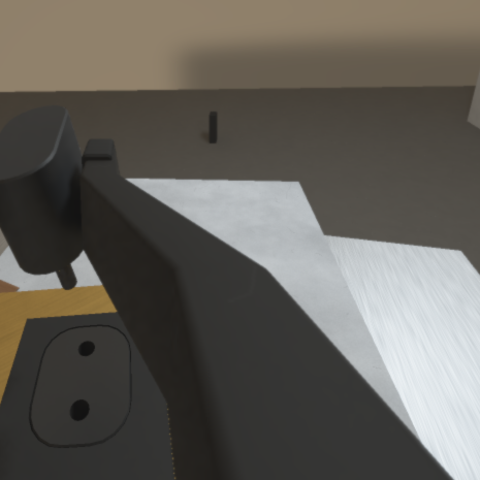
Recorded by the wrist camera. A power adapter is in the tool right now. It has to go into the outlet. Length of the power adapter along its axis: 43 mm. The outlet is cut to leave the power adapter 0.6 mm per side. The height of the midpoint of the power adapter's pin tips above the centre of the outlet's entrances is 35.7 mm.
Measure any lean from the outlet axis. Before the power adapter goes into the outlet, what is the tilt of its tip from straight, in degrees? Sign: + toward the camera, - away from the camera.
-5°
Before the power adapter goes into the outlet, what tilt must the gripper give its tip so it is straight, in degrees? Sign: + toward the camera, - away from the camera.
+5°
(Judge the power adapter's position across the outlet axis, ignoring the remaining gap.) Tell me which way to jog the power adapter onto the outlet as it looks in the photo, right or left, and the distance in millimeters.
Left, 3.7 millimeters
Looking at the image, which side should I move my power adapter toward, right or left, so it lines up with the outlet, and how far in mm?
Left, 3.7 mm
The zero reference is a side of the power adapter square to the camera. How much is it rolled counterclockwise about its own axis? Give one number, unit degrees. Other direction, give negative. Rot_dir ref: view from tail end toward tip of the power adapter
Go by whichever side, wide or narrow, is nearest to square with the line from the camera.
-22
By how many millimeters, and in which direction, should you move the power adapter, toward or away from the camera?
10.3 mm toward the camera
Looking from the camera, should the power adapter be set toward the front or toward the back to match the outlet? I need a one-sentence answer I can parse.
It should be set toward the front.
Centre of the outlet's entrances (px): [83, 376]
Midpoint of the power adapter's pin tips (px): [73, 258]
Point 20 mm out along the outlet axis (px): [73, 328]
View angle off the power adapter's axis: 48°
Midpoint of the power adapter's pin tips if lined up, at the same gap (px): [65, 285]
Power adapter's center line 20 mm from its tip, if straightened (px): [63, 200]
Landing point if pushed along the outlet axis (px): [89, 344]
